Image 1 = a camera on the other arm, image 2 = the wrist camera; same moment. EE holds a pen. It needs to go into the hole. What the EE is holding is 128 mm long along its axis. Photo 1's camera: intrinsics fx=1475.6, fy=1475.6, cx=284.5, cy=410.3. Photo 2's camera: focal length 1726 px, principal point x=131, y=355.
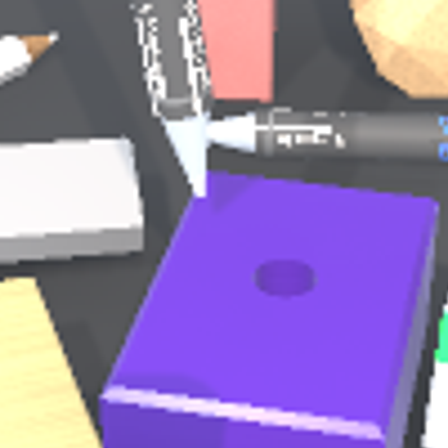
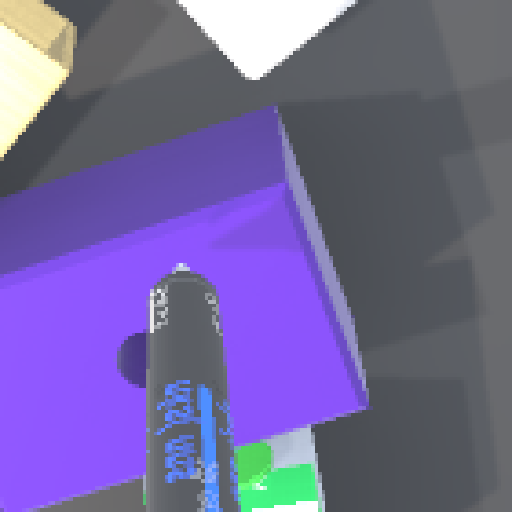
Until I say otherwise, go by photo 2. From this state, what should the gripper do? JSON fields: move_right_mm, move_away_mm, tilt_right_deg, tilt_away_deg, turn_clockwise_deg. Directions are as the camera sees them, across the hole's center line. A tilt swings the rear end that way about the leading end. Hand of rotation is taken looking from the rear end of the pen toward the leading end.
{"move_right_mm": -5.1, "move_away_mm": 19.2, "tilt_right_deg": 0, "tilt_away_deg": 9, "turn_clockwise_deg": 0}
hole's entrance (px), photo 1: x=285, y=277
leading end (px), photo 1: x=200, y=196
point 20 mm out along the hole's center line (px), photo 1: x=287, y=169
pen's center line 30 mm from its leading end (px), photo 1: x=168, y=20
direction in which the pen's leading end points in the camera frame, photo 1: [0.13, 0.80, 0.59]
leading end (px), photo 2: x=181, y=266
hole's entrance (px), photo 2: x=149, y=359
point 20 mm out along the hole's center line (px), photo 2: x=149, y=432
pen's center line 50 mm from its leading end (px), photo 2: x=188, y=404
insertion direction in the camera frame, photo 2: [0.01, -0.52, 0.86]
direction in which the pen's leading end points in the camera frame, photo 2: [0.01, -0.37, 0.93]
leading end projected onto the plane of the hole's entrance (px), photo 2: x=181, y=248
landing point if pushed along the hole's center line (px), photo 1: x=201, y=226
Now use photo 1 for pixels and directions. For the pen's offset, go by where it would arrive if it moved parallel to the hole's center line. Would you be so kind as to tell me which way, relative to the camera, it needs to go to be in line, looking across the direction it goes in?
Toward the camera
